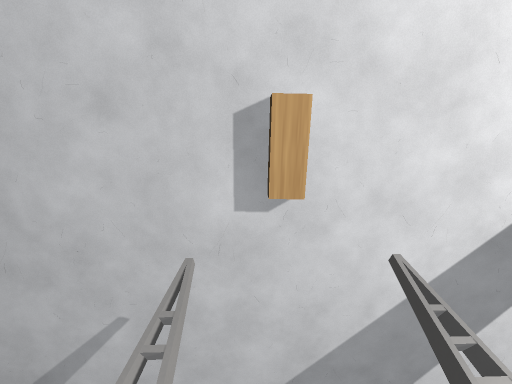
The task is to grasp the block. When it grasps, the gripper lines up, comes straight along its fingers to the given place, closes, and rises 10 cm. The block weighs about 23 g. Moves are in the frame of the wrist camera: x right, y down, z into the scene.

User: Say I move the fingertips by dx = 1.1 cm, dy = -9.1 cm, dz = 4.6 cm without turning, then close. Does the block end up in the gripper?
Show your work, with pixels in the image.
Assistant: Open fingertips: (228, 107) and (366, 106)
Their height above the table: 2.5 cm
Way in: clear.
Between the pads: nothing. They close 0.9 cm short of it.
Answer: No.

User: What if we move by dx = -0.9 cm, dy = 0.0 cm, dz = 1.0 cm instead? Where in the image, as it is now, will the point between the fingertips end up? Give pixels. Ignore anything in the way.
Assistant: (272, 253)

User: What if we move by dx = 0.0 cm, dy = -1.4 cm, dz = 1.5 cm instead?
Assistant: (288, 225)

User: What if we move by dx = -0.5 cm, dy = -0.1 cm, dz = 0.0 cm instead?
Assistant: (283, 256)

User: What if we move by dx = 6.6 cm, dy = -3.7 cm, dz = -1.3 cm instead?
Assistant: (453, 181)

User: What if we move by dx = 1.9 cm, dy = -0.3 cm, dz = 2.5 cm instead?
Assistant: (318, 242)

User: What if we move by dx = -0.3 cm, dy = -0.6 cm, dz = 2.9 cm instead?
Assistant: (280, 235)

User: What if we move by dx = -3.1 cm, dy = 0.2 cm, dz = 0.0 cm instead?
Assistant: (229, 262)

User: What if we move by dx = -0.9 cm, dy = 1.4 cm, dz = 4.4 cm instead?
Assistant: (269, 259)
